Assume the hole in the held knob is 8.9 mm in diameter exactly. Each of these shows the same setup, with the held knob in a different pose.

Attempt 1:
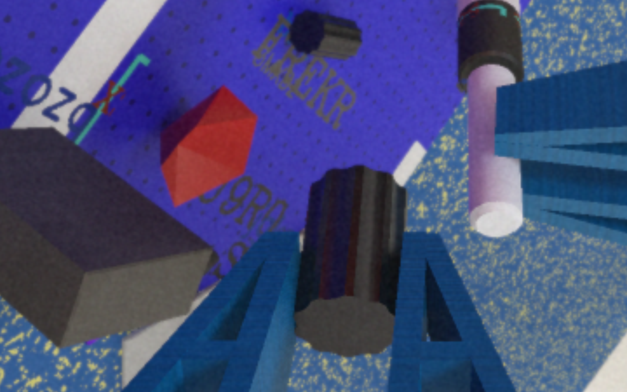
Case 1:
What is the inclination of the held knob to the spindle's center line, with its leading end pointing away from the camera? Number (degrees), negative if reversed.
0
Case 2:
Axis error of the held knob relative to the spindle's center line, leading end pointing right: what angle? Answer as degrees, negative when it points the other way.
0
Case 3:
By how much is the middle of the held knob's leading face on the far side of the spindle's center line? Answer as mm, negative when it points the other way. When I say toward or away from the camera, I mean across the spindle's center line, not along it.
-6.2
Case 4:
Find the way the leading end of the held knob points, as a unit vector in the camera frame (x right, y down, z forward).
[0.01, -0.73, 0.68]

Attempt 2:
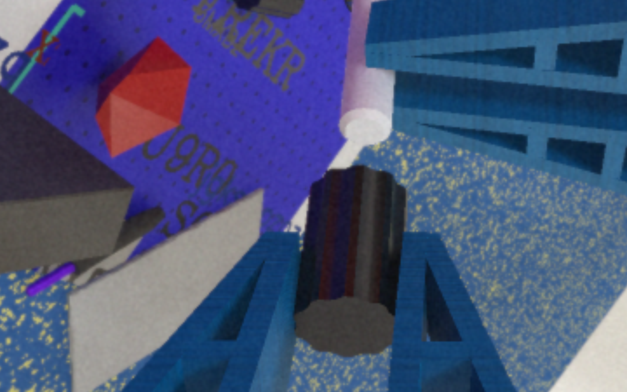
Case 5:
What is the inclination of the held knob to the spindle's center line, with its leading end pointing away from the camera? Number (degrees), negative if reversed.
0
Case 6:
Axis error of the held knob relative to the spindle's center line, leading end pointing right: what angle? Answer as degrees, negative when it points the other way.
0
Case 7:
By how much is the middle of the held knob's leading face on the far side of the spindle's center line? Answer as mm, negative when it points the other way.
0.0
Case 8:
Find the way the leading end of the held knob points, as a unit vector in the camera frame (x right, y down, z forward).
[0.02, -0.74, 0.67]

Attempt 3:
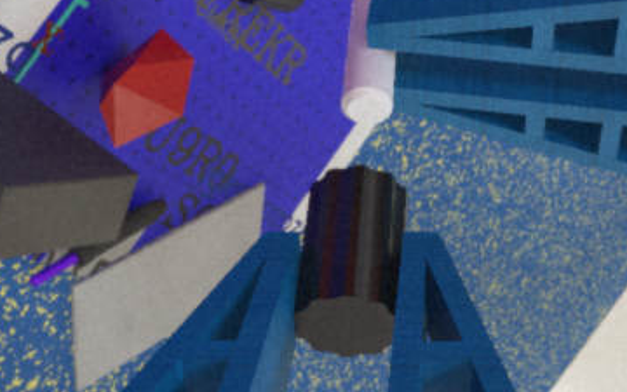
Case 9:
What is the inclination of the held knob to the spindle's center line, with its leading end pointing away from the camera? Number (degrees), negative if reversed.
0
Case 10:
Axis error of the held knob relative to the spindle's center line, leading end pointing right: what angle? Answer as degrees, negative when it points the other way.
0
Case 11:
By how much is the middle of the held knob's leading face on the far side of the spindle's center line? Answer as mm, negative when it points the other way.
0.0
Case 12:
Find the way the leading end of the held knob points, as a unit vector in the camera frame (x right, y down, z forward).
[0.01, -0.73, 0.68]

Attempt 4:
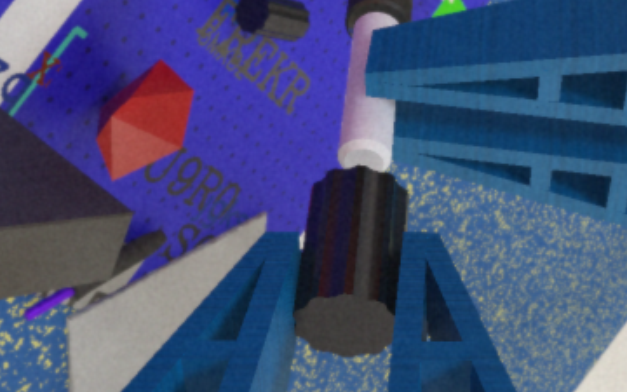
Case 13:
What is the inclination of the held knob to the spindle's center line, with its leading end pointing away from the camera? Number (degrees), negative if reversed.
0
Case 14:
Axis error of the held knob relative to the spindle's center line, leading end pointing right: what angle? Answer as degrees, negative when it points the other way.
0
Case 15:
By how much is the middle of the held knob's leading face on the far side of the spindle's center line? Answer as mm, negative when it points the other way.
0.0
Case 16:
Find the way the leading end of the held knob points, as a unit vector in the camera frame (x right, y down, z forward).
[0.03, -0.72, 0.69]

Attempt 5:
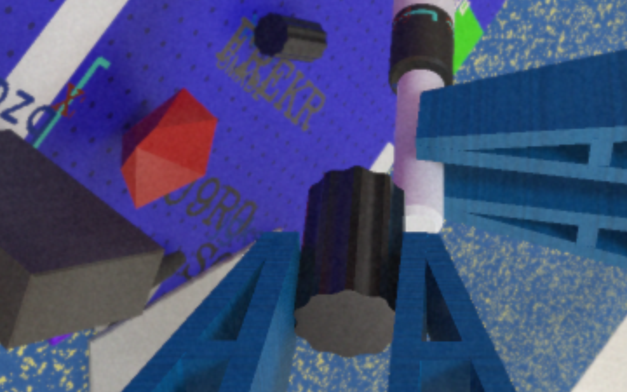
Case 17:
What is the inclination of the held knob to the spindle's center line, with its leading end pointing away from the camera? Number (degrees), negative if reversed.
3
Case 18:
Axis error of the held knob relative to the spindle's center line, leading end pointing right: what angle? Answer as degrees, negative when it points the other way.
-1
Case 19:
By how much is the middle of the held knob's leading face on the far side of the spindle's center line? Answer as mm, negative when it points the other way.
-7.3
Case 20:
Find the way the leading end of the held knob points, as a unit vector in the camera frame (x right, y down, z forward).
[0.00, -0.69, 0.72]

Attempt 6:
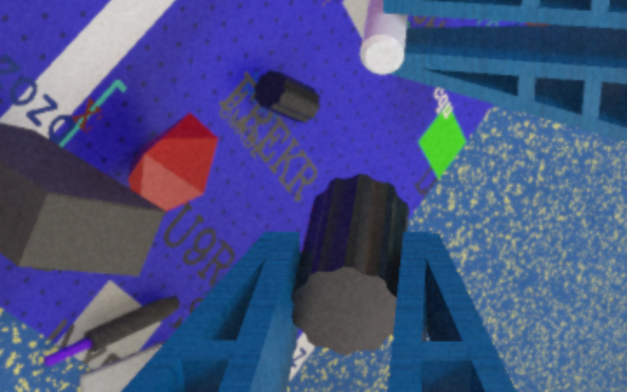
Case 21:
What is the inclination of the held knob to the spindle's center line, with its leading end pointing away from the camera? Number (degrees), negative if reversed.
2
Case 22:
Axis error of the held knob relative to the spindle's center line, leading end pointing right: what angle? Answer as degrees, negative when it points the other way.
1
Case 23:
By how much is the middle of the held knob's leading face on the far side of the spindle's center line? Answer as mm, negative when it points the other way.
2.7
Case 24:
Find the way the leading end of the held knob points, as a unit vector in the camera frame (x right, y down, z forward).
[0.02, -0.51, 0.86]

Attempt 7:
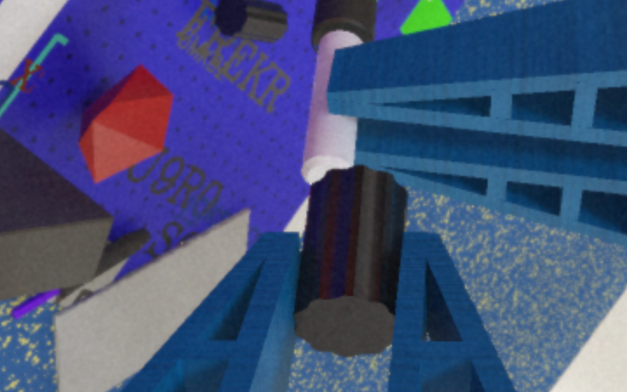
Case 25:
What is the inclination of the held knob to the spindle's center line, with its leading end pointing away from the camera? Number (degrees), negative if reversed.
0
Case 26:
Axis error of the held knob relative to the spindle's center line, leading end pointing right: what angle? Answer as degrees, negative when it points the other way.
0
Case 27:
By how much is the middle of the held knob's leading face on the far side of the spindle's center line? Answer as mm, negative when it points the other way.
-9.2
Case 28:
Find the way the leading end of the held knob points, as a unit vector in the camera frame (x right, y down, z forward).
[0.01, -0.73, 0.68]

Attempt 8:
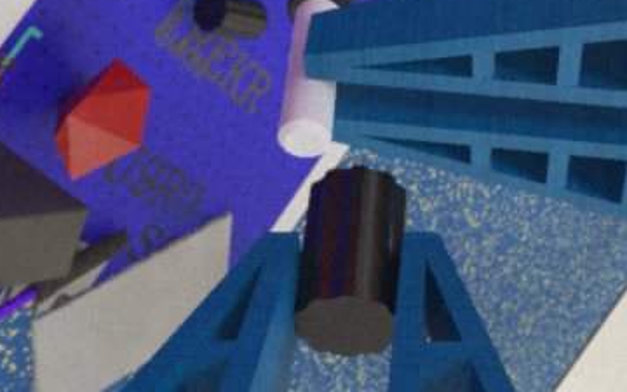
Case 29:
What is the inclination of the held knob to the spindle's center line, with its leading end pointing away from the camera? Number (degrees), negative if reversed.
-1
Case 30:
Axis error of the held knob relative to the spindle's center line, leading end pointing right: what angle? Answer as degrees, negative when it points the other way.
1
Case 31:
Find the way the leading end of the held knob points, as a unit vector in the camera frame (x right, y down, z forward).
[0.01, -0.73, 0.68]
